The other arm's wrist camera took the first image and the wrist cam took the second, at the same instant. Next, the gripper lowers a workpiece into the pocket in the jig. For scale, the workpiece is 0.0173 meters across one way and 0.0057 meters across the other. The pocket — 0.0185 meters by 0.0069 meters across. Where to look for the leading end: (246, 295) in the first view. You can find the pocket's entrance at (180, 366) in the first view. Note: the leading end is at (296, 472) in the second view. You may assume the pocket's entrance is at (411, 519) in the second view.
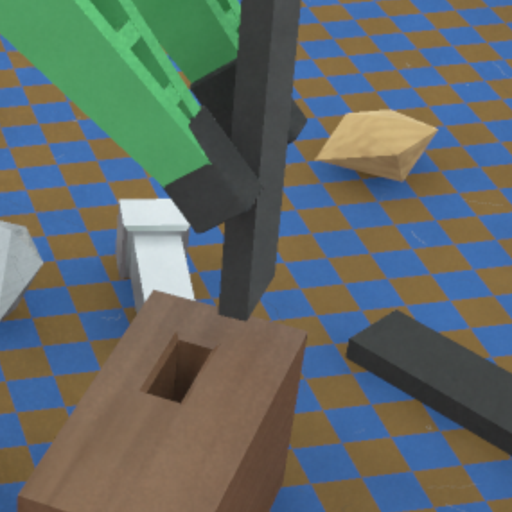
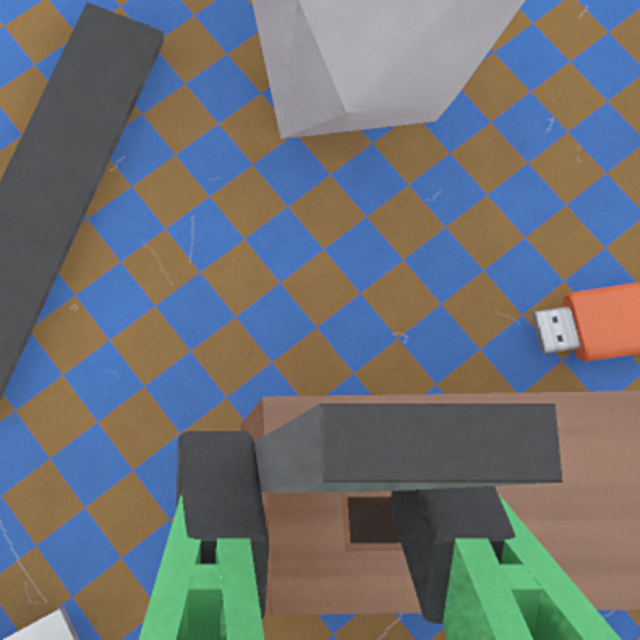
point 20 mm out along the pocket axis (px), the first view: (189, 282)
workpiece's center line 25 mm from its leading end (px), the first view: (256, 185)
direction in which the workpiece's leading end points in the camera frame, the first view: [0.05, 0.83, 0.56]
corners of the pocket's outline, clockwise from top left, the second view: (348, 496), (470, 494), (475, 541), (351, 543)
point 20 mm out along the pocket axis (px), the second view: (445, 514)
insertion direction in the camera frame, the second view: [0.00, 0.30, 0.95]
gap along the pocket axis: 7.2 mm
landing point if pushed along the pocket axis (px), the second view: (289, 475)
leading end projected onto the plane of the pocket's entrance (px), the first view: (242, 324)

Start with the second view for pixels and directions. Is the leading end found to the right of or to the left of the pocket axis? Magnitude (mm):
18.1 mm left

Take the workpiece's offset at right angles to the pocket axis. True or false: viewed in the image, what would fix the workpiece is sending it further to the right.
True

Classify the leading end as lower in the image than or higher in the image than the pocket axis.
higher

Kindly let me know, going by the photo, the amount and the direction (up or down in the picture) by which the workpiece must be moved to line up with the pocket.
Down, 6.3 mm

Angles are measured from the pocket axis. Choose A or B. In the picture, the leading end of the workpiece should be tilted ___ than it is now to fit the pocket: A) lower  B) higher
A

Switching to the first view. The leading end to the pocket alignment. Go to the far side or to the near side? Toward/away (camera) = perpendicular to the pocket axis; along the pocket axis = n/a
near side

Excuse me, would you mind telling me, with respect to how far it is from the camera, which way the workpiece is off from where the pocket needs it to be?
Too far from the camera
